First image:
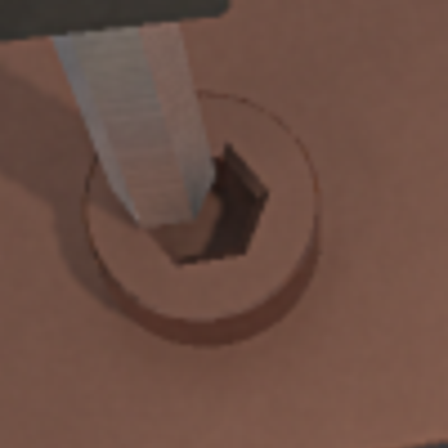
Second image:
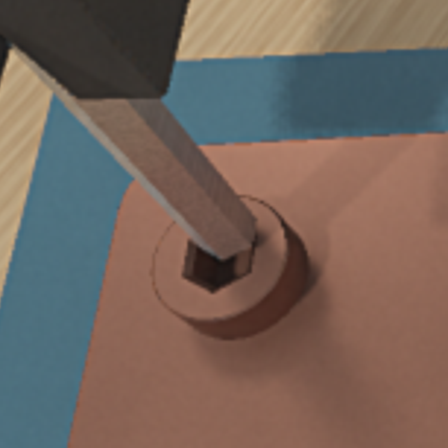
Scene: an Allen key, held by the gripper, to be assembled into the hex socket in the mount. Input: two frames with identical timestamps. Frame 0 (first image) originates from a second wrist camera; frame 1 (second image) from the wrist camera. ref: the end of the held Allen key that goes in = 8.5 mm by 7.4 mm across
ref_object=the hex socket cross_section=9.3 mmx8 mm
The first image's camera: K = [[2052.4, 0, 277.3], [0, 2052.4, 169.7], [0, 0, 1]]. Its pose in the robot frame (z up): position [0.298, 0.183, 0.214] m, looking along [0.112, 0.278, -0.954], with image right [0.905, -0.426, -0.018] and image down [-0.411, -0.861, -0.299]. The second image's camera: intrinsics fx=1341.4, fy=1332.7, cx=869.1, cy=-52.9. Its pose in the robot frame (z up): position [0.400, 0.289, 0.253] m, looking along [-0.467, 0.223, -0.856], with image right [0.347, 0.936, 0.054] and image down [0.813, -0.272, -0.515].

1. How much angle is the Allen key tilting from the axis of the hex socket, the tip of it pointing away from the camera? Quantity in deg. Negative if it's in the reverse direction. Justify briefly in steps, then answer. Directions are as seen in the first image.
Tip at [164, 183]
20 mm back along its center line: [135, 95]
If it were straight, that would be at [144, 102]
The difference has a component of 9.2 px farther from the camera
At about 13.0 px/mm, that's 9.2 / 13.0 = 0.7 mm
Its upper end leans asin(0.7 / 20) = 2° that way, so its tip points closer to the camera
=> -2

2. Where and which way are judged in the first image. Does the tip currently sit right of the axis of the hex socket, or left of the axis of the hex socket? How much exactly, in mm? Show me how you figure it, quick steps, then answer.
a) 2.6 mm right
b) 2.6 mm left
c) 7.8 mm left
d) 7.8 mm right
Tip at [164, 183], hex socket at [201, 202]
Gap along the axis ≈ 1.7 mm
Pushed straight in, it lands at [165, 189]
Its miss has a component of 32.0 px left
Scale that way ≈ 12.16 px/mm
Offset = 32.0 / 12.16 = 2.6 mm
=> b

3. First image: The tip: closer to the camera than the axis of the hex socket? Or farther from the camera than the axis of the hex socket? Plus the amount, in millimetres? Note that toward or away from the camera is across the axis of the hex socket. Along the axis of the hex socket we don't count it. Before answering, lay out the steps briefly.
The first image: tip at [164, 183], hex socket at [201, 202]
The second image: tip at [229, 234], hex socket at [219, 256]
Let g be the gap along the axis, d the offset away from the first image's camera, and s the offset to the right in the first image
s ≈ -2.6 mm
In the first image it looks 2.1 mm out along the axis: 0.29 g + 0.96 d + 0.03 s = 2.1
In the second image it looks 1.3 mm out along the axis: 0.47 g - 0.64 d - 0.61 s = 1.3
Solving: g = 1.8 mm, d = 1.7 mm
=> 1.7 mm farther

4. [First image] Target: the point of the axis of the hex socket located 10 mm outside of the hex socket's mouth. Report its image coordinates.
[194, 166]

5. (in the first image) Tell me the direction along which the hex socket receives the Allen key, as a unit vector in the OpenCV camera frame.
[0.02, 0.30, 0.95]

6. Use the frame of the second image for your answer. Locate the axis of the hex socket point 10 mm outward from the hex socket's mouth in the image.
[194, 234]

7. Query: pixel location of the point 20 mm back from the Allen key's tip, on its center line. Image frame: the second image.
[184, 181]

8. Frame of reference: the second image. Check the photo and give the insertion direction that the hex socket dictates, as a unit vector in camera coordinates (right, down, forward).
[-0.05, 0.51, 0.86]

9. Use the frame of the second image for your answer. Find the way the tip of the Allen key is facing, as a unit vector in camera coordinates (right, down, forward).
[-0.09, 0.54, 0.84]

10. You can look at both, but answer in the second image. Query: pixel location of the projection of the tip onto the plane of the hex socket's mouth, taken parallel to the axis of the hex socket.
[233, 237]
